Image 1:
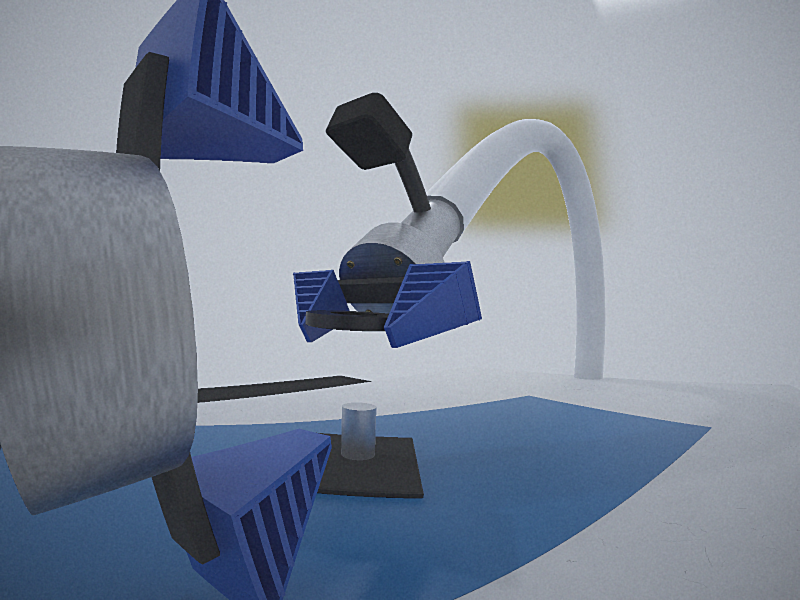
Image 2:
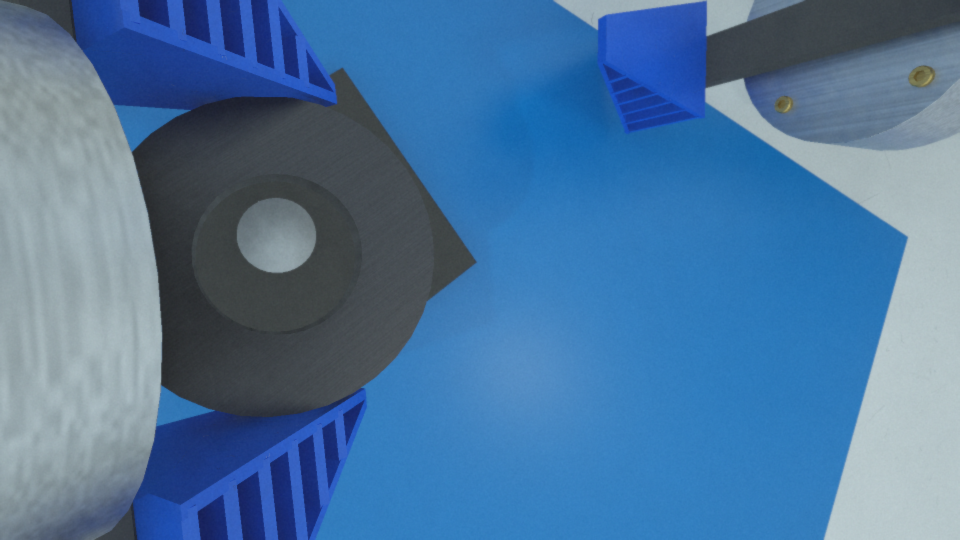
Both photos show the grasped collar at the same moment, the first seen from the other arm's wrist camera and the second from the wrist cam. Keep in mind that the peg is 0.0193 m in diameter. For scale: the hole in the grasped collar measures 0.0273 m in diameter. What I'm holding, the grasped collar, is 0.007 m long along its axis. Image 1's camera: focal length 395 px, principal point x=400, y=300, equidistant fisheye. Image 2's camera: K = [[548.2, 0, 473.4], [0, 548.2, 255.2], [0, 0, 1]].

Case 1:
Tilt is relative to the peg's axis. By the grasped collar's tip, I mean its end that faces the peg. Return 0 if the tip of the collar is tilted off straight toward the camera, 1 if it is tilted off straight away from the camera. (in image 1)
1

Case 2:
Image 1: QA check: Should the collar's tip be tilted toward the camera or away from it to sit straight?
The tip should be tilted 3° toward the camera.

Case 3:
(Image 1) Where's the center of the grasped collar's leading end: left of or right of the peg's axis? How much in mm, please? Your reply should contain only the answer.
4.5 mm left

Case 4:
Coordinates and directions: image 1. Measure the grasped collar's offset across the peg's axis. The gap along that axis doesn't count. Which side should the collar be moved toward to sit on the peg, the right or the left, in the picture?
right

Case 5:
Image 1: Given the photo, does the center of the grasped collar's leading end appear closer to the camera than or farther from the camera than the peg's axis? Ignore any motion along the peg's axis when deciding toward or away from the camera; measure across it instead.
Farther
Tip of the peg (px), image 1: x=359, y=406
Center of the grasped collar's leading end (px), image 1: x=353, y=326
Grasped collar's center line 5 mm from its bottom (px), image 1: x=354, y=317
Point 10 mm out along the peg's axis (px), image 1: x=359, y=388
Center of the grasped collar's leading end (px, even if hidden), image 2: x=279, y=256
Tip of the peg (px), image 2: x=277, y=235
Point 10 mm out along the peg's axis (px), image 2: x=277, y=233
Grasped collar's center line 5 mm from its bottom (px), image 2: x=280, y=254
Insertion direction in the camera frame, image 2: [-0.34, 0.01, 0.94]
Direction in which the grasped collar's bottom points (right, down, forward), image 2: [-0.38, 0.05, 0.92]
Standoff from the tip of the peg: 44.7 mm
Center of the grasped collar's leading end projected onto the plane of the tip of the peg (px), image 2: x=277, y=258
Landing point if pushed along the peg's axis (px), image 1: x=351, y=404
